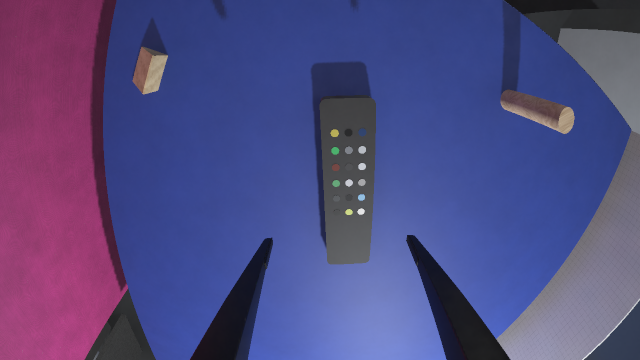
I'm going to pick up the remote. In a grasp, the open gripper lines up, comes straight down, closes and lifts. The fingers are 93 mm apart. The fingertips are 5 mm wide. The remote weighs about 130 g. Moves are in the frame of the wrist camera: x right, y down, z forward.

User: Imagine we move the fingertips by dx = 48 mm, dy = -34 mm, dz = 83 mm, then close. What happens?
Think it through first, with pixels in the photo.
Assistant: Open fingertips: [335, 187] and [425, 186]
Their height above the table: 8 mm
Way in: a finger hits the remote at [335, 190].
Answer: A finger hits the remote on the way in.

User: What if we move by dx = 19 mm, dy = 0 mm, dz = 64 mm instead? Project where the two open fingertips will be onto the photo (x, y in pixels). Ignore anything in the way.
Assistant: [304, 225] and [404, 222]

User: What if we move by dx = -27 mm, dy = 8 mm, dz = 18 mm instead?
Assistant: [243, 243] and [364, 243]

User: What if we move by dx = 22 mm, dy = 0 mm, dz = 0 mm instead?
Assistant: [304, 241] and [434, 236]

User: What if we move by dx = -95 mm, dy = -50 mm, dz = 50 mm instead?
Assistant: [184, 170] and [279, 168]
